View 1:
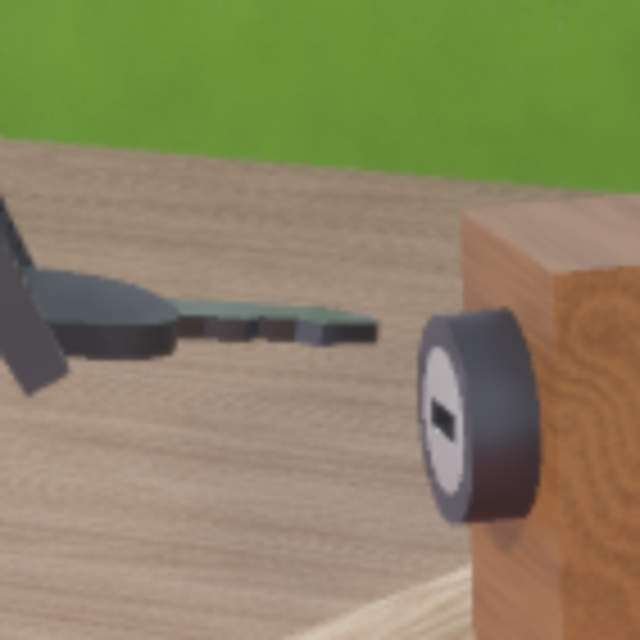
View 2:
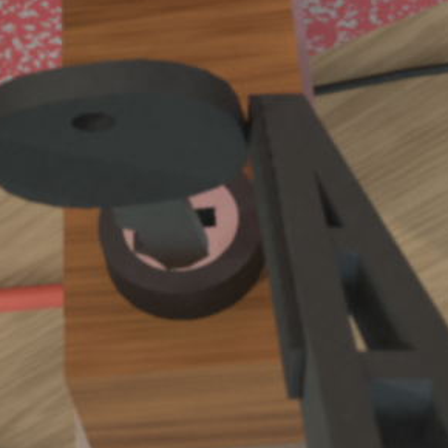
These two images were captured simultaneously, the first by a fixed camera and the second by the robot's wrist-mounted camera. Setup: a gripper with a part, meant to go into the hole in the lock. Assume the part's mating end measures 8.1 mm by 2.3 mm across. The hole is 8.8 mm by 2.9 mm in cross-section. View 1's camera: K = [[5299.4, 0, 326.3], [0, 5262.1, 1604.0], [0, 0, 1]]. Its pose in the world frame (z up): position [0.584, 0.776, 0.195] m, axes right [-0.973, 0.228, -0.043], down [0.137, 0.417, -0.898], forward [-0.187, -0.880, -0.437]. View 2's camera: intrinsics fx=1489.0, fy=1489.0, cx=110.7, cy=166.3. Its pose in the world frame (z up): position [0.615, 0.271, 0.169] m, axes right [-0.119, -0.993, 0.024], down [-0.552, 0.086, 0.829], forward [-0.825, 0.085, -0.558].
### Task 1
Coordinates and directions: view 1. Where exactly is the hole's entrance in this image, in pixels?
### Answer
(444, 420)

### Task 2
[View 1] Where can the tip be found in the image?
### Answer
(374, 330)

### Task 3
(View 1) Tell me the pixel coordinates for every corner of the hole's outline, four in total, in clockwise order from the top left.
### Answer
(431, 396), (456, 415), (457, 445), (432, 426)

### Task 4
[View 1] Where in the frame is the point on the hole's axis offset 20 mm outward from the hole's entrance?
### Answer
(244, 441)

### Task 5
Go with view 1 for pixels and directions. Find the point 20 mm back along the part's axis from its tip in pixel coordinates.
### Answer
(177, 319)

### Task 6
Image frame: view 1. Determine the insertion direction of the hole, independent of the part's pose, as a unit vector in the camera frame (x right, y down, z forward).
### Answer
[0.97, -0.15, 0.21]

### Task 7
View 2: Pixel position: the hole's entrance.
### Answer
(180, 220)

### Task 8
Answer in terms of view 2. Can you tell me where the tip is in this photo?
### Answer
(177, 259)

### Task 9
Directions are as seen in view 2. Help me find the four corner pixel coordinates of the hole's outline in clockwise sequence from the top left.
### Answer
(144, 213), (215, 206), (216, 227), (144, 233)

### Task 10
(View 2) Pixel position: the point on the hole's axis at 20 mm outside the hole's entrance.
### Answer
(161, 126)

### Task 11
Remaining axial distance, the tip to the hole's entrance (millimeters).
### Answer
6.7 mm

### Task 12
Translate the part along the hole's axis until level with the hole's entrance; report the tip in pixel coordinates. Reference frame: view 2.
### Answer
(183, 287)

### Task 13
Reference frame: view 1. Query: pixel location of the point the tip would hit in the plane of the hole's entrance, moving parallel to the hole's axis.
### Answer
(441, 324)

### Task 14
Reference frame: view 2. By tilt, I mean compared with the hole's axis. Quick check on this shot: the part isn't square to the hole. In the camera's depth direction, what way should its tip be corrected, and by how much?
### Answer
Toward the camera, 9°

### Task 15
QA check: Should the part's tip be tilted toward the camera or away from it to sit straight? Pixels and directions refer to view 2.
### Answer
The tip should be tilted 9° toward the camera.

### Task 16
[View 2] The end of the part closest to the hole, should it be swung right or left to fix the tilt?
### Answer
It should be swung left.

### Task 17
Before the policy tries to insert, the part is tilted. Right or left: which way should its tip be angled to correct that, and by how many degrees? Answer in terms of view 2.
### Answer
Left, 6 degrees

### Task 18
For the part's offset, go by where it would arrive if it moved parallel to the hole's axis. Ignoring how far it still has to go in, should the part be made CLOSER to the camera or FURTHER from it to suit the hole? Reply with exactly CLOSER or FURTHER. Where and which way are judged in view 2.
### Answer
FURTHER

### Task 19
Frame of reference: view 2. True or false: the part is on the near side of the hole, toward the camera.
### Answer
True
